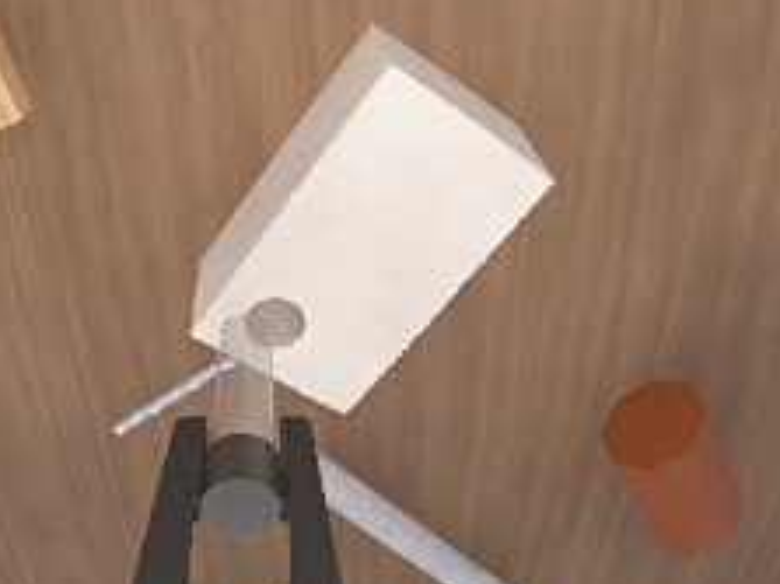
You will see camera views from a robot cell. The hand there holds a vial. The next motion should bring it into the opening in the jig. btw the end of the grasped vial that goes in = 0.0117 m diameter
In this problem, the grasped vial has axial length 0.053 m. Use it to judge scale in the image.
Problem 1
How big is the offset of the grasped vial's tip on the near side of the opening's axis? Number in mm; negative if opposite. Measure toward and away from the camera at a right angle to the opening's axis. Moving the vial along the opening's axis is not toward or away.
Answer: -1.8
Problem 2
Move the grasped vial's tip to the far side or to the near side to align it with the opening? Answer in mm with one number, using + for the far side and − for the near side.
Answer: -1.8
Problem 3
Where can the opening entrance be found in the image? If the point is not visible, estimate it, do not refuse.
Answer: (275, 323)
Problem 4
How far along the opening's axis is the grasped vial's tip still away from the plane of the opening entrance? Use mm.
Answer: 1.4 mm
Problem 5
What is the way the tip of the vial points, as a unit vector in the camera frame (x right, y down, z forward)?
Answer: [0.00, -0.64, 0.77]
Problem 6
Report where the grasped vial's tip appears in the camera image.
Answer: (246, 333)
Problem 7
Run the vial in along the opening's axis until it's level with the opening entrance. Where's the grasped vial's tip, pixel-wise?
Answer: (246, 330)
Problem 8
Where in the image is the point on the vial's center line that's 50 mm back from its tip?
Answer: (240, 495)
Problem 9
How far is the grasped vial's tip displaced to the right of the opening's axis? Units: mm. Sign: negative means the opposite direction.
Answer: -6.3
